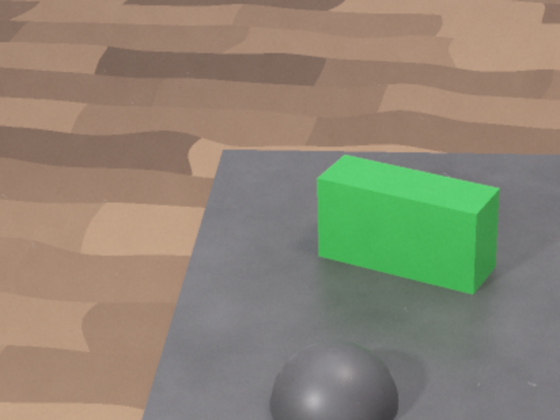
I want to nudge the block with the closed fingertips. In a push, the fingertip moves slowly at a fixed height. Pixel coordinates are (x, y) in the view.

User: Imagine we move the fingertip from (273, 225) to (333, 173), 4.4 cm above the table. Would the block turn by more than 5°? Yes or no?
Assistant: Yes
